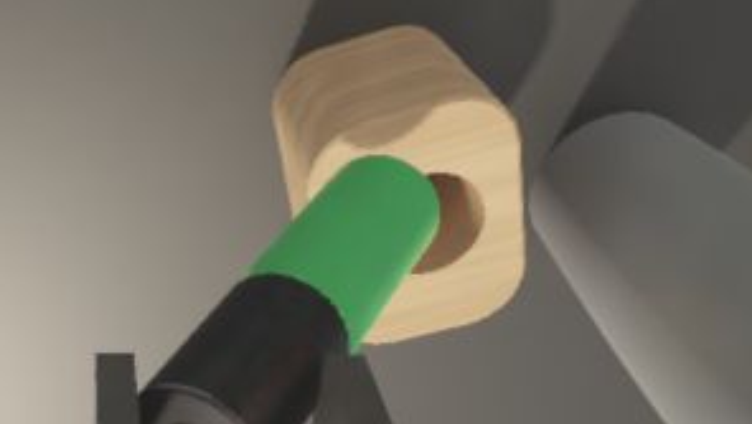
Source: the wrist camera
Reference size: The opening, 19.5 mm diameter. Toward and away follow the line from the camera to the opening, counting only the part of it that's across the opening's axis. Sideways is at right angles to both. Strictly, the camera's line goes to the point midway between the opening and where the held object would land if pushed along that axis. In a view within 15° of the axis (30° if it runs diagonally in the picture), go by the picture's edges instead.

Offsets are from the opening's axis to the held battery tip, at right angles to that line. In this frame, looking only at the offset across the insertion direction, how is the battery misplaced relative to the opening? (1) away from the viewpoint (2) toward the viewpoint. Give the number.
2
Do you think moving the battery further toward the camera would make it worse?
Yes
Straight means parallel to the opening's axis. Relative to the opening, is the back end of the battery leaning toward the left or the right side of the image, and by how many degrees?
Toward the left side, 28 degrees
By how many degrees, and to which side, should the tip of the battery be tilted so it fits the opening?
28° to the left
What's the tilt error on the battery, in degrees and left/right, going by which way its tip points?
28° right
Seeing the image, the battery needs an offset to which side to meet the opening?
The right
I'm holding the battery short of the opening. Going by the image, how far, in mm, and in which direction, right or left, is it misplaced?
4.9 mm, left
